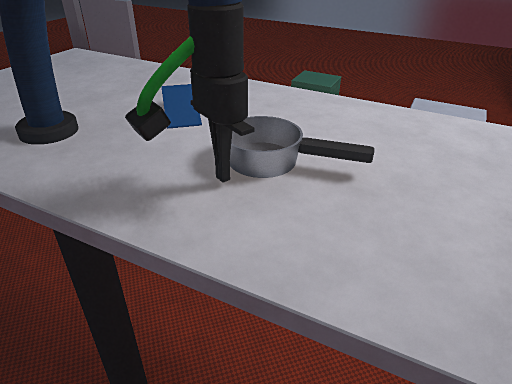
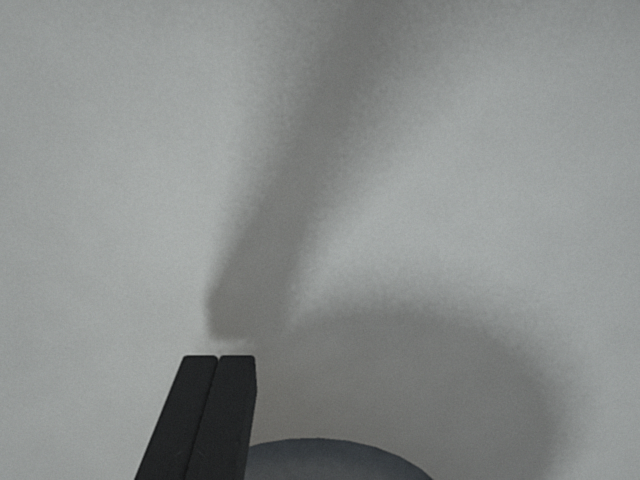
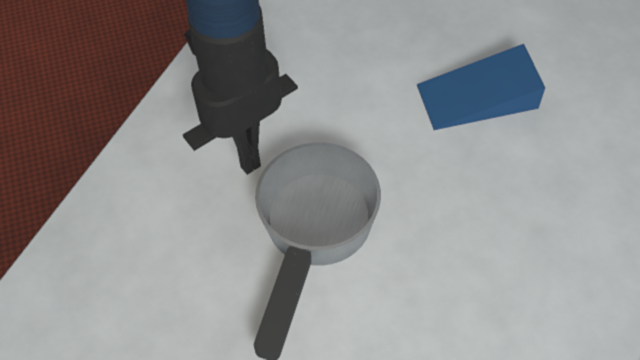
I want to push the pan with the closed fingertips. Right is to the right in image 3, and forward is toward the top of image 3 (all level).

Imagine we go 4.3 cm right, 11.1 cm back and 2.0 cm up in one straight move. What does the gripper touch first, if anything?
The pan
